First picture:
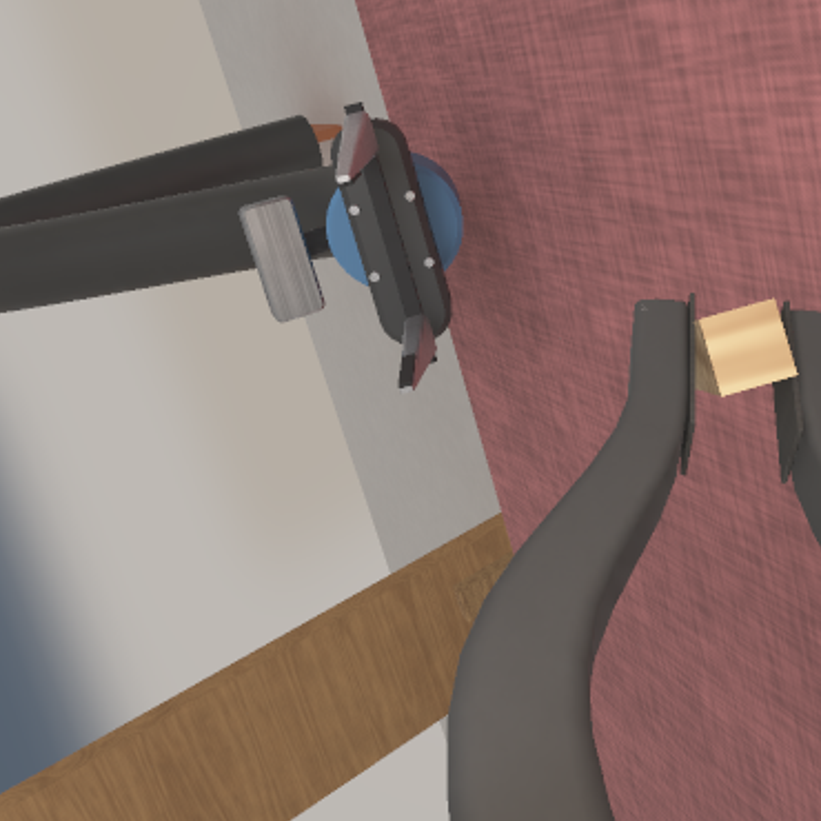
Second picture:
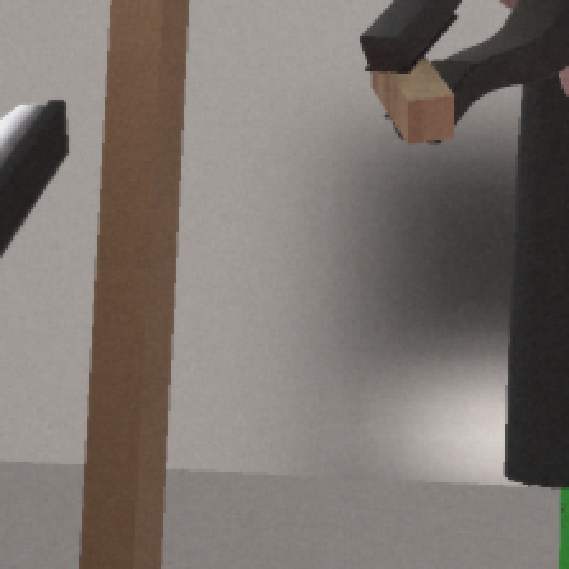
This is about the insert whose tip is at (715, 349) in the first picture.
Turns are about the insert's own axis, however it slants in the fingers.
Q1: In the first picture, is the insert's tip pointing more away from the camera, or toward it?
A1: away
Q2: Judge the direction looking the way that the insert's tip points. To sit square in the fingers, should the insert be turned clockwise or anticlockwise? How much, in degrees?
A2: clockwise, 20°
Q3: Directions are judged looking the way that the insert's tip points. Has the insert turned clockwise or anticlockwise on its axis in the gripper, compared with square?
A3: anticlockwise
